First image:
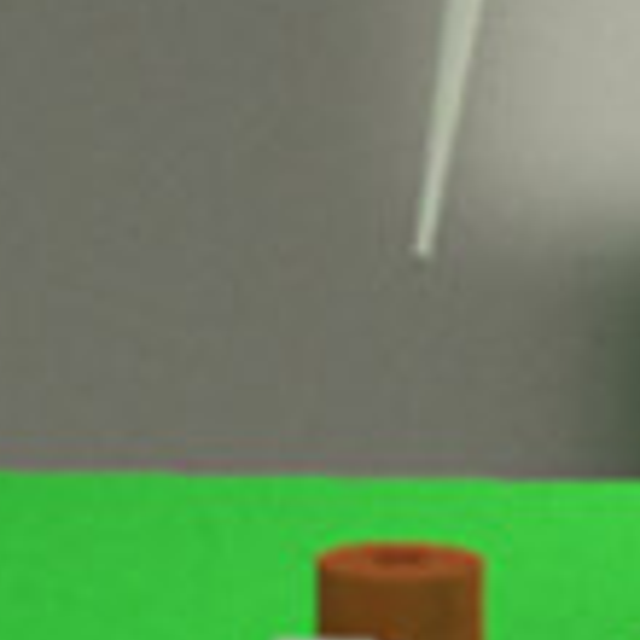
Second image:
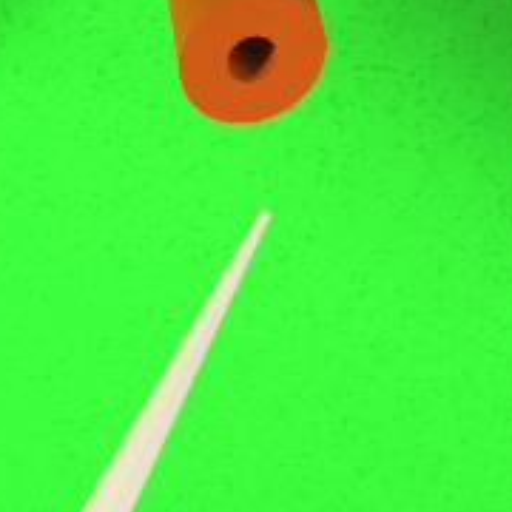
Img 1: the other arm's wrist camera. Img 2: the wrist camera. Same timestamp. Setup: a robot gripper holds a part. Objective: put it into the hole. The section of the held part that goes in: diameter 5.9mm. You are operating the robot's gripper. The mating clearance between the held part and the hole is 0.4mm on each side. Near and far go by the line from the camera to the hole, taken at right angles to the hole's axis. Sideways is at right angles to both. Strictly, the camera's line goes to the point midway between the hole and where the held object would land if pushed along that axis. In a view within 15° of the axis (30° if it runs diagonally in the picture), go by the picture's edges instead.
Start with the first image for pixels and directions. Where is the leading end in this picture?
(420,259)

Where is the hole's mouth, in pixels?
(400,559)

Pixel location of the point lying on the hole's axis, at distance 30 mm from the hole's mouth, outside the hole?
(403,294)

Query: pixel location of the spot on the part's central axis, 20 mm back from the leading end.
(445,105)

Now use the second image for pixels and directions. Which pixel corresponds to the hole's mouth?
(252,59)

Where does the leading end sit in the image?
(265,213)

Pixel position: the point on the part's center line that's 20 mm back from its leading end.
(193,348)

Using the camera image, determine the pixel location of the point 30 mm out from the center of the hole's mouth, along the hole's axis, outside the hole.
(281,195)

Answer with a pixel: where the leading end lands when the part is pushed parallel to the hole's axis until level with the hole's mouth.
(234,58)

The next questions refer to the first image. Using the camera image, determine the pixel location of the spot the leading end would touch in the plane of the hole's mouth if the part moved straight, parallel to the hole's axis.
(417,556)

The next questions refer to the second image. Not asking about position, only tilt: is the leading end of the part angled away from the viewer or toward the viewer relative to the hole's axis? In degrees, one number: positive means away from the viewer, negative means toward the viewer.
-10

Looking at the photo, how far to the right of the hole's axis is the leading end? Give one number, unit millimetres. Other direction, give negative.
-2.1

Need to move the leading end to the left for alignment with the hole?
no

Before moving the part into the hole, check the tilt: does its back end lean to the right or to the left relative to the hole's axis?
left

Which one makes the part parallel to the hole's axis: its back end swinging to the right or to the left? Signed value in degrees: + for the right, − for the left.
32

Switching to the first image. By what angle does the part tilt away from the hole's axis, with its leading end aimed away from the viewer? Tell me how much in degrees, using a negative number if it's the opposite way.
-33

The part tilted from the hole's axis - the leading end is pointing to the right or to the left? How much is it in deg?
8 deg left

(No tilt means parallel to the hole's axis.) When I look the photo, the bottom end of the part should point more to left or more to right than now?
right
